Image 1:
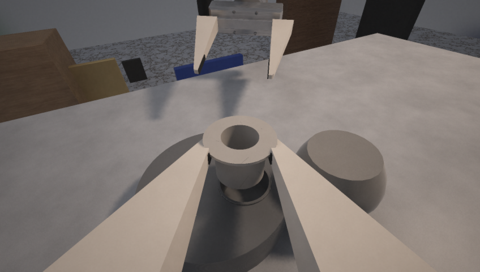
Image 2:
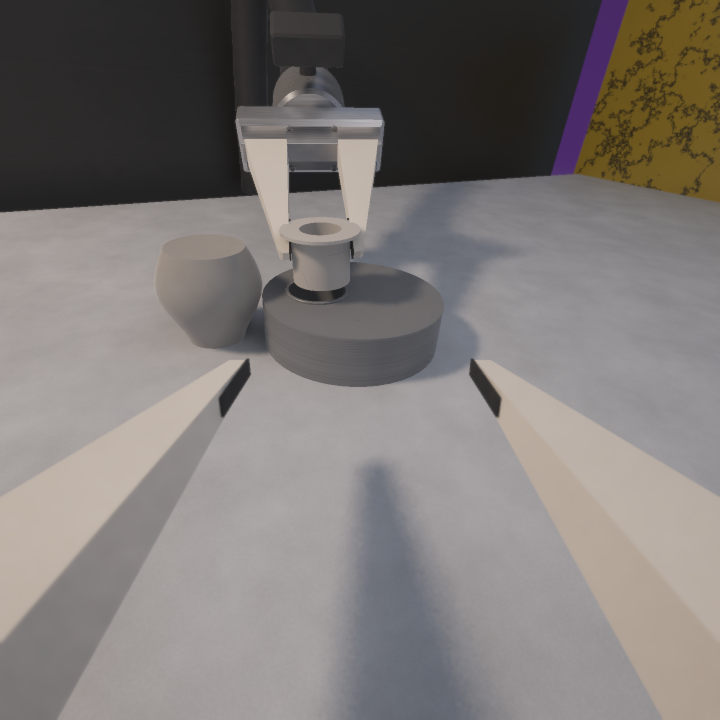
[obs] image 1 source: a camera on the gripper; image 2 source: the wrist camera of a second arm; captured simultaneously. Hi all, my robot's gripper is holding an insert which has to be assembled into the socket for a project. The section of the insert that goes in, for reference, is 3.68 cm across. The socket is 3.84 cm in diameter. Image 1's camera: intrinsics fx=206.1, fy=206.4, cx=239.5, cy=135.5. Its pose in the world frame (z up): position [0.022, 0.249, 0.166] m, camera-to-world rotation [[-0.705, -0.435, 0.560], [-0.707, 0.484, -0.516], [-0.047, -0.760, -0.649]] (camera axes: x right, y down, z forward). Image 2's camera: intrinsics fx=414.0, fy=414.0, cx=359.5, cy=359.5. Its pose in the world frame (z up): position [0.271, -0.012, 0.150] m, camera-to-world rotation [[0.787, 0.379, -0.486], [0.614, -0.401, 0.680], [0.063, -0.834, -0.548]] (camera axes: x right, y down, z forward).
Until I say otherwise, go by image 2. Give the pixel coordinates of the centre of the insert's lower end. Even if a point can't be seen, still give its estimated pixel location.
x=322, y=279
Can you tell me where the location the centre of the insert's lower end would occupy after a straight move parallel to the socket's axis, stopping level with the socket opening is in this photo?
x=321, y=291
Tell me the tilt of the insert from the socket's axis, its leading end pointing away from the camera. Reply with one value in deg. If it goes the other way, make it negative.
1.0
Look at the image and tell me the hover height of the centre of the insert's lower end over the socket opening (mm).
8.8
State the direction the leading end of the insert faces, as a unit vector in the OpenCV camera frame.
[-0.02, 0.82, 0.57]
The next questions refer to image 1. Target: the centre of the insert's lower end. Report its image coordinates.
x=240, y=169
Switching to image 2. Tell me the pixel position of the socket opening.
x=317, y=289
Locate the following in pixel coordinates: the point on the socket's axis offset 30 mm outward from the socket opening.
x=317, y=245
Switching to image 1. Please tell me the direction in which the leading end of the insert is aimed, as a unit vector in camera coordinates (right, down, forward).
[0.00, 0.77, 0.64]
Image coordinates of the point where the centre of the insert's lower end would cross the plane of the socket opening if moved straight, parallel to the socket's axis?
x=240, y=176
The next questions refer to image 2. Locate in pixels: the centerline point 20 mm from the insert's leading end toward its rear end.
x=321, y=249
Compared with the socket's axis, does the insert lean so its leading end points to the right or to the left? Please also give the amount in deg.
2.6° right
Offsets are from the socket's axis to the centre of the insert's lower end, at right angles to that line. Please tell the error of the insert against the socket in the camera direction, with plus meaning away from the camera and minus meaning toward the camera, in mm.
-3.5 mm
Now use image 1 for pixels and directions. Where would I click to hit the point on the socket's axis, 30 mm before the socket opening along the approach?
x=242, y=153
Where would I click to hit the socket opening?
x=244, y=180
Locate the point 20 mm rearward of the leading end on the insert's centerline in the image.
x=240, y=150
